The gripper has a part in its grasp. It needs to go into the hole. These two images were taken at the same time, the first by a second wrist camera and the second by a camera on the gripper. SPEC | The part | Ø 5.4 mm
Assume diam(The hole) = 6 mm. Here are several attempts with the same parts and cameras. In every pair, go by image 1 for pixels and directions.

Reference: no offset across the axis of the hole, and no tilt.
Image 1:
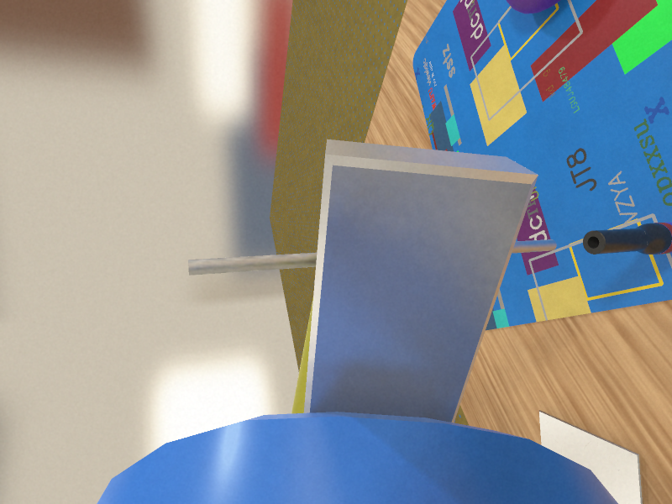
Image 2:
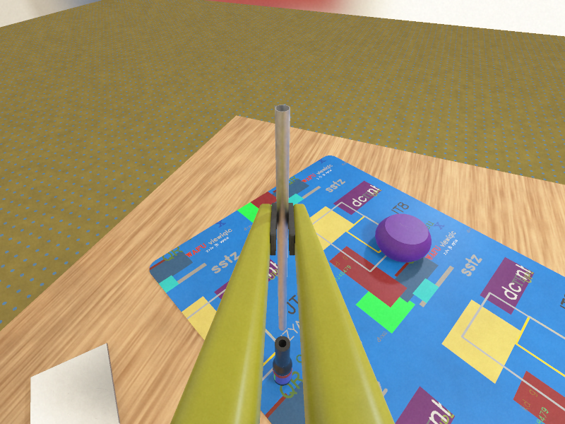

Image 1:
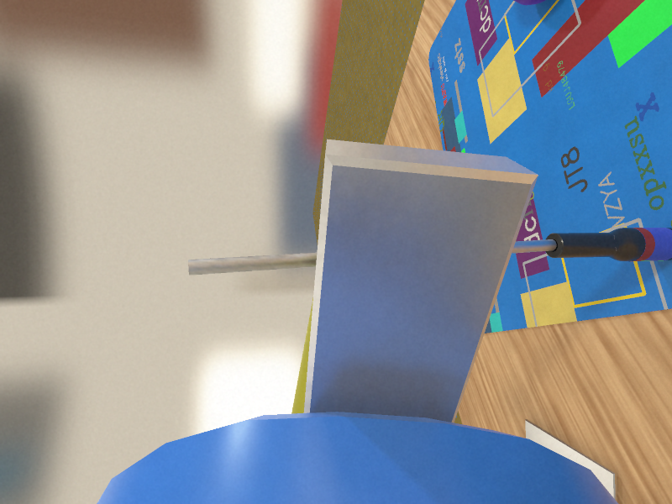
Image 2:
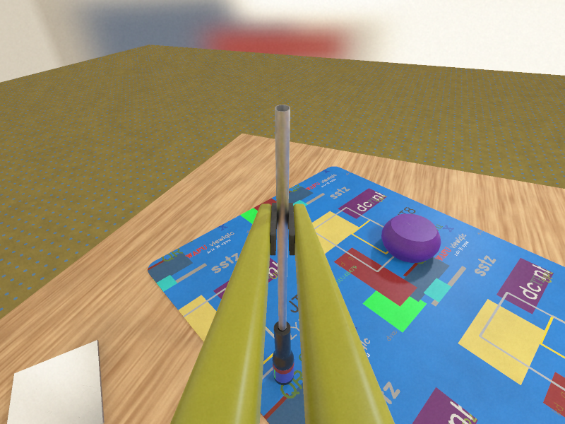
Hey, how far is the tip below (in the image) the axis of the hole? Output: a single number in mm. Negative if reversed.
-0.2
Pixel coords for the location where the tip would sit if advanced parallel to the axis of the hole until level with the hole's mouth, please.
[553, 245]
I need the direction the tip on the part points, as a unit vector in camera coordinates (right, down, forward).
[0.95, -0.05, 0.31]
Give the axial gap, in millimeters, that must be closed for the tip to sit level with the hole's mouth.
0.8 mm

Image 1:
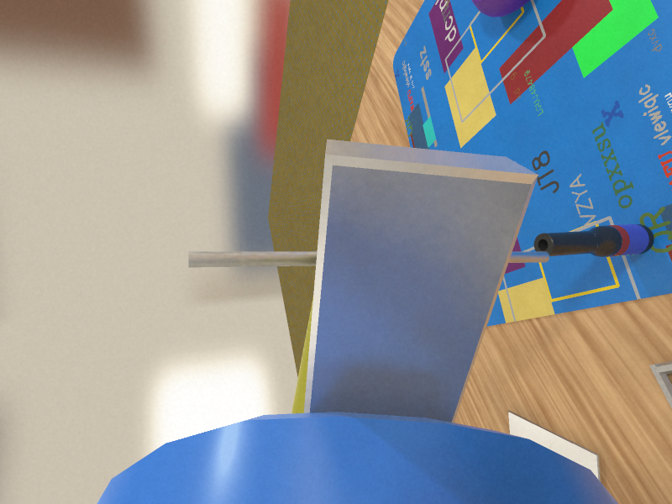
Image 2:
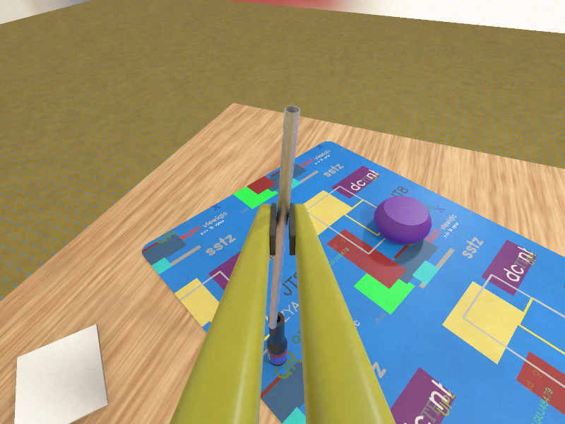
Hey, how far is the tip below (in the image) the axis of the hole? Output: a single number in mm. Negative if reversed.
+5.9
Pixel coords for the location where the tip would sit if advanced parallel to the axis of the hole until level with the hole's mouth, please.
[552, 256]
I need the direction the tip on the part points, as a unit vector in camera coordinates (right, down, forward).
[0.94, 0.00, 0.35]
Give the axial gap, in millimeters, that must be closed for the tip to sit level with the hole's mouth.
4.8 mm

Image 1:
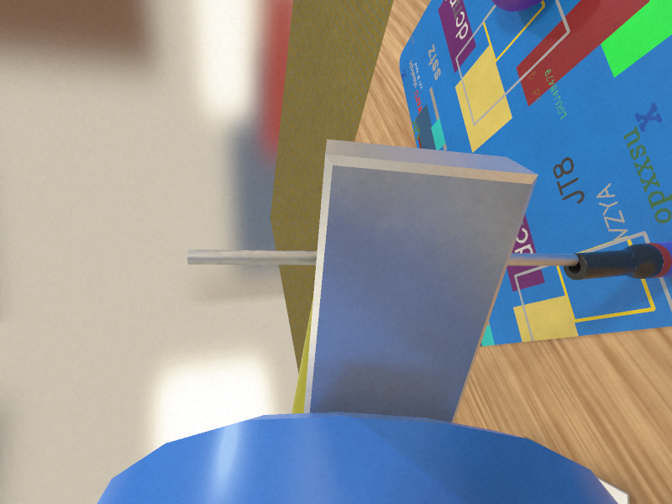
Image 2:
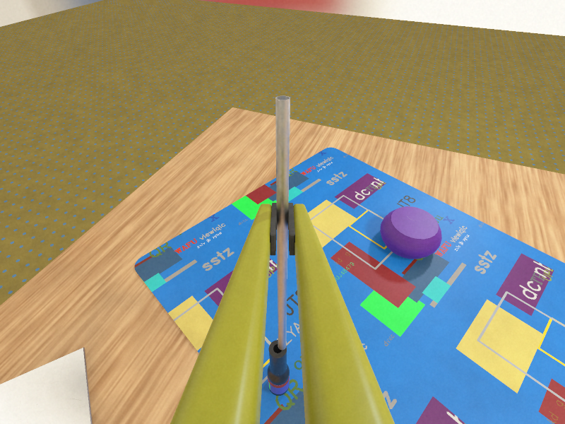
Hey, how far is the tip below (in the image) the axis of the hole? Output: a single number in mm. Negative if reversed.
-3.1
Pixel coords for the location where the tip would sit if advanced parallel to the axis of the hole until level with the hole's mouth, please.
[574, 259]
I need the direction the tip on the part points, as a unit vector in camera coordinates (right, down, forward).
[0.98, 0.01, 0.20]
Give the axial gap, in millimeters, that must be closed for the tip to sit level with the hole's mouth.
0.5 mm

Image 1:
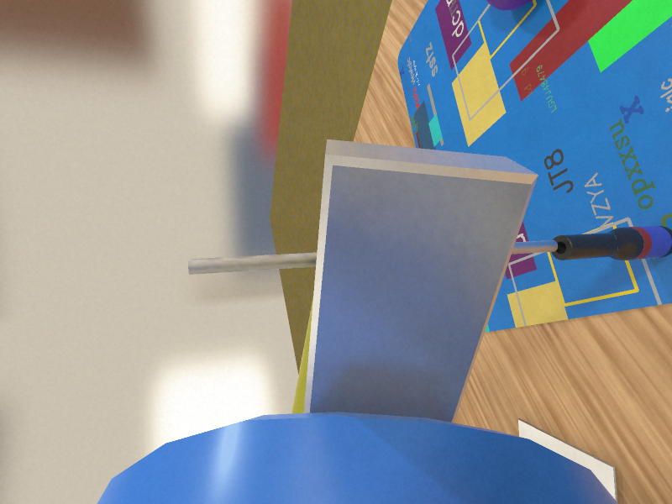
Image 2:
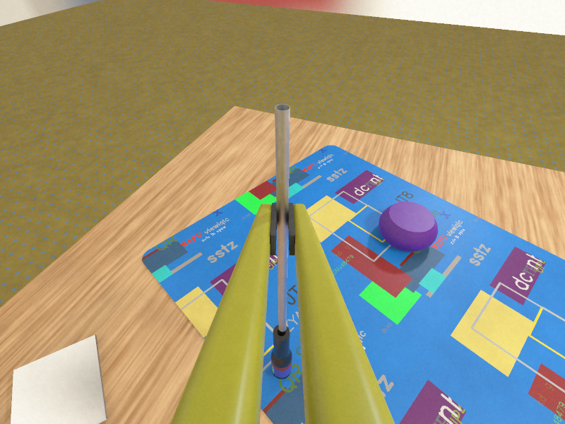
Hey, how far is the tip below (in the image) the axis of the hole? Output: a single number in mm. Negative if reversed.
-1.1
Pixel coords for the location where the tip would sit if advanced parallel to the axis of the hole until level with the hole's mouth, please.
[559, 245]
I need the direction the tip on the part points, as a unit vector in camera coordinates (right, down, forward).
[0.95, -0.05, 0.30]
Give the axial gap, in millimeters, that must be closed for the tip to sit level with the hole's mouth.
3.9 mm
